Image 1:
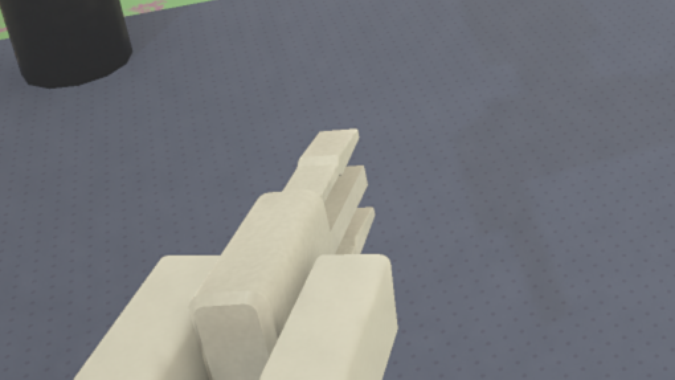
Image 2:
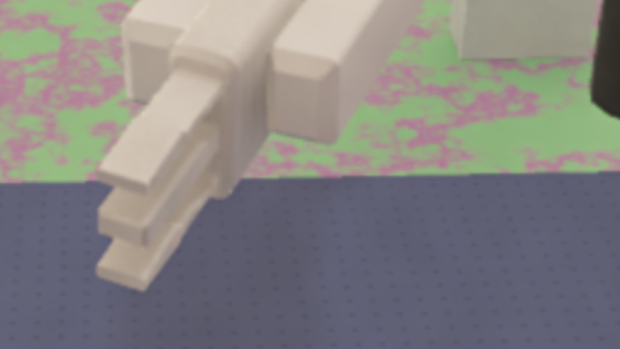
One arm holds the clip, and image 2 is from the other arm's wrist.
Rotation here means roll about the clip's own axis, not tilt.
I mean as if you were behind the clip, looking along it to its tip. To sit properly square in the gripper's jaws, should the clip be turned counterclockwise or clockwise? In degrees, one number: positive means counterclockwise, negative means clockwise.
-5
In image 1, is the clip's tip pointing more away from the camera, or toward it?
Away
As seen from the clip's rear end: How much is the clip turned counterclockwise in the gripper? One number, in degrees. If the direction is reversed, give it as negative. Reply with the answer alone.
+5
